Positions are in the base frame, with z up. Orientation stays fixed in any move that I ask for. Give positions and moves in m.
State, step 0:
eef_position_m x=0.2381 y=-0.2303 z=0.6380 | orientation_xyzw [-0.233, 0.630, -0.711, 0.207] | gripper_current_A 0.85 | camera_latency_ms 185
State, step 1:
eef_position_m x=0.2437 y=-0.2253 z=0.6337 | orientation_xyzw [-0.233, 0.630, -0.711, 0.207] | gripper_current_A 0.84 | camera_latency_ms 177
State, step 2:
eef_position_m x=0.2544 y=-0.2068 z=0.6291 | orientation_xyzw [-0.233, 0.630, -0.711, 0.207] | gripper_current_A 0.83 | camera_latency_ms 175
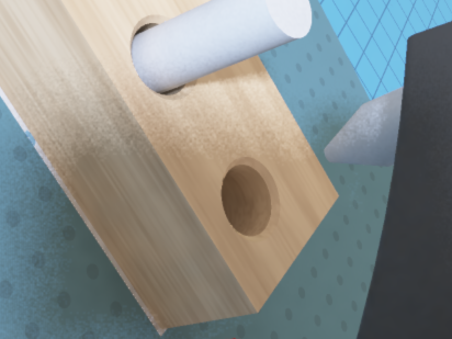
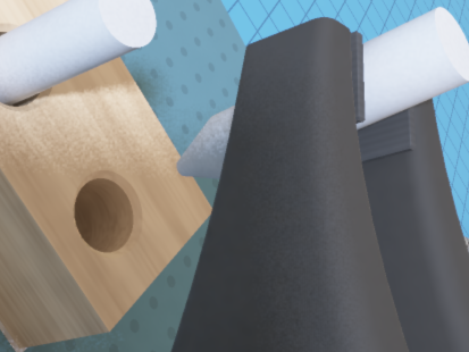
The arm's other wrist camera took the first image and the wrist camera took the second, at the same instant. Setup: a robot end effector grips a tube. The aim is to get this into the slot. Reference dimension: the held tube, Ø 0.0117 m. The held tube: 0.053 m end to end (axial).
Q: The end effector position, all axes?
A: x=0.2544 y=-0.2068 z=0.6291
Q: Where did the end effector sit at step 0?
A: x=0.2381 y=-0.2303 z=0.6380
